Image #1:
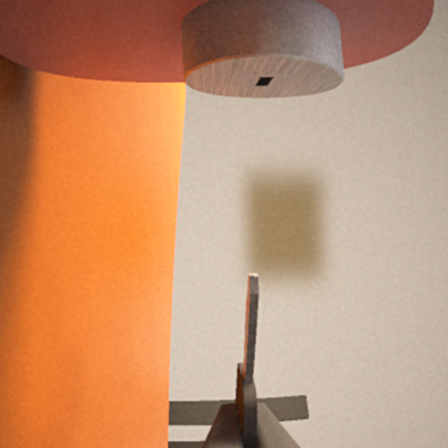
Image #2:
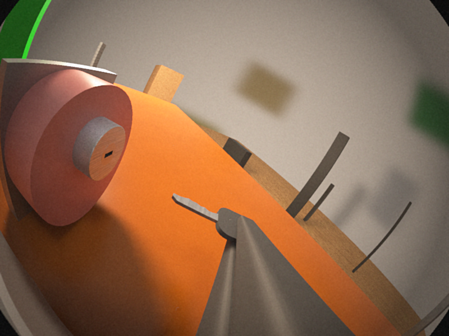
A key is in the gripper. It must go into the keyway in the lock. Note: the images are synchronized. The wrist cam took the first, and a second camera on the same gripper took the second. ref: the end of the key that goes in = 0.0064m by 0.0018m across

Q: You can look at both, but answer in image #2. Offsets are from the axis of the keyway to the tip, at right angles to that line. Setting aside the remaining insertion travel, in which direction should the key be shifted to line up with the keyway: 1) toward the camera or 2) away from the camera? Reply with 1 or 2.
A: 1
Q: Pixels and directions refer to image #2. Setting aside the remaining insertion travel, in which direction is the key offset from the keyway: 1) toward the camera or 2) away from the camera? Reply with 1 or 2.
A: 2
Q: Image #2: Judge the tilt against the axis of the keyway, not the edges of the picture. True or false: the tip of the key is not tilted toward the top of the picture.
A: False
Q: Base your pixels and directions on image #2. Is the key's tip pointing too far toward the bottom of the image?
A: No
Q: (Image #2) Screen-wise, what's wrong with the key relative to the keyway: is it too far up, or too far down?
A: It's too far down on the screen.
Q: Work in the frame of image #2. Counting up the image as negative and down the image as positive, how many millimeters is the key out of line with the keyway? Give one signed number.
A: +2 mm
